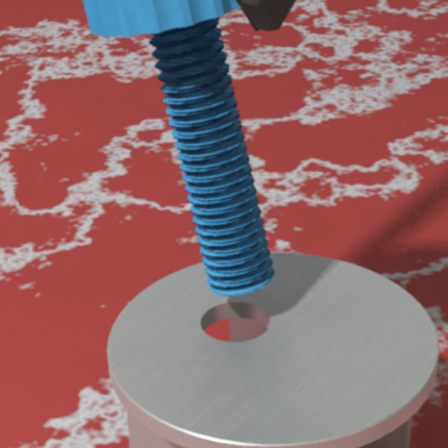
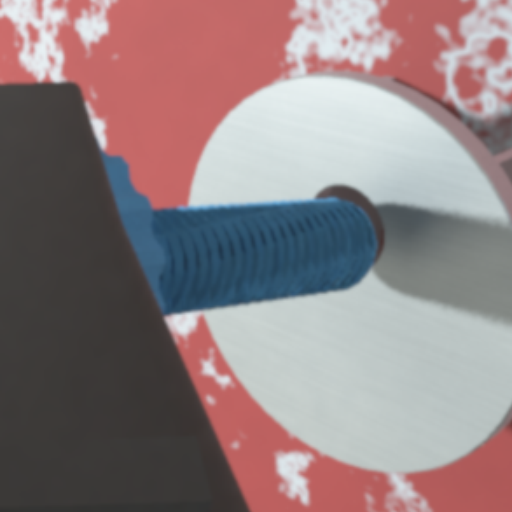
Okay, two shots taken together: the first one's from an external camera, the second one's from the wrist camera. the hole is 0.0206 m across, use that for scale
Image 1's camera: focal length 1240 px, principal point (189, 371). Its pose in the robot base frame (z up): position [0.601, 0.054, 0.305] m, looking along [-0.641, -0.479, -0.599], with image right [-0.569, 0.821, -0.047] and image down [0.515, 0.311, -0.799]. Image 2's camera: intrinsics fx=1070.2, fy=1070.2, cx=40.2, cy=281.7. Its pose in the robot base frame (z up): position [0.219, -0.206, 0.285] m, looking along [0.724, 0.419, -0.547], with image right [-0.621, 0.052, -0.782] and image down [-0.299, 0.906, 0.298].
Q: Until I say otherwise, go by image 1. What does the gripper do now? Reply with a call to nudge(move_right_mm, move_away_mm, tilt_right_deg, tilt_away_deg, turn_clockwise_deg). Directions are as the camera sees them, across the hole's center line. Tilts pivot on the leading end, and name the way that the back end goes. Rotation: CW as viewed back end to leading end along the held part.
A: nudge(-2.3, -5.4, 11, -9, 0)
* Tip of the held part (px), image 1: (242, 281)
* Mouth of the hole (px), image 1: (235, 321)
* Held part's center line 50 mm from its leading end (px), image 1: (204, 117)
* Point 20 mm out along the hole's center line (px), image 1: (233, 263)
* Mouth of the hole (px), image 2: (345, 229)
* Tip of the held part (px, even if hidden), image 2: (337, 244)
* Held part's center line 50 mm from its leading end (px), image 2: (180, 260)
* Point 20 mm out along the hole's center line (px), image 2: (286, 254)
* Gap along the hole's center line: 10.2 mm
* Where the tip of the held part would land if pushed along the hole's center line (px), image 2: (367, 231)
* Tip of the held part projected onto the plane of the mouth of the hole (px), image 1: (243, 311)
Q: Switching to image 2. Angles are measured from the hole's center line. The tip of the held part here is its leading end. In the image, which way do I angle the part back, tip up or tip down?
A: Tip up
